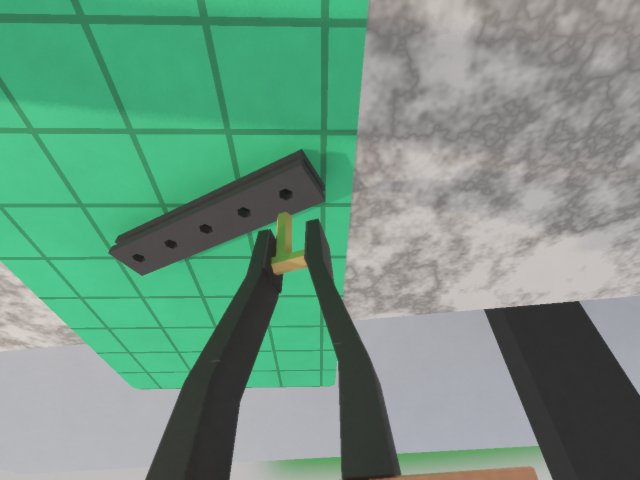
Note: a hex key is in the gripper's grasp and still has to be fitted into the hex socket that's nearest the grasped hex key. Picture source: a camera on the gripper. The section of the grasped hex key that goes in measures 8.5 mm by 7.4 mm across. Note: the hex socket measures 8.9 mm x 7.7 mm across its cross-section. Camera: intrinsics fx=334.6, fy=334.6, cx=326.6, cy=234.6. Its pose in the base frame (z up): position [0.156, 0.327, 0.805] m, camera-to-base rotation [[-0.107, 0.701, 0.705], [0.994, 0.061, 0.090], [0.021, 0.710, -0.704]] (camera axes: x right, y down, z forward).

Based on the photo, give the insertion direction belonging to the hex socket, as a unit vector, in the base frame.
[0.00, 0.00, -1.00]
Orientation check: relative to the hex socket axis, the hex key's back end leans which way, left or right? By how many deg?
right, 2.4°
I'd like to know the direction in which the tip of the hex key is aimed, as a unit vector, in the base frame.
[0.11, -0.05, -0.99]
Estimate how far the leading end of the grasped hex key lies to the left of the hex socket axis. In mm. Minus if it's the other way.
-0.6
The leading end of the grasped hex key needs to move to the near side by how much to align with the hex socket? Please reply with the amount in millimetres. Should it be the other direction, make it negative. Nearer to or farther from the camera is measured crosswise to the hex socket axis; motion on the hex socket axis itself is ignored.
-0.5
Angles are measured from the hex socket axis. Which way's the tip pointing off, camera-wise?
Away from the camera.
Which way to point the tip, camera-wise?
Toward the camera.
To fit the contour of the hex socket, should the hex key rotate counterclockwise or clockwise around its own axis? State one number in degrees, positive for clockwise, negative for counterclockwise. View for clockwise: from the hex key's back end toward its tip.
-11.9
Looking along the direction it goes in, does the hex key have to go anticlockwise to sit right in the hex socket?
Yes
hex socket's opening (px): (285,194)
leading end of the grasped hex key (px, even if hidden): (284,217)
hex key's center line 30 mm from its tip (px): (283,255)
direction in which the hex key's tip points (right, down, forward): [-0.08, -0.63, 0.77]
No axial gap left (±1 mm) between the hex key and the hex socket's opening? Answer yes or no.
no
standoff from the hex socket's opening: 20.2 mm
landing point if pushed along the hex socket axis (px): (287,194)
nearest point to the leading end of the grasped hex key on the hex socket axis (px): (283,218)
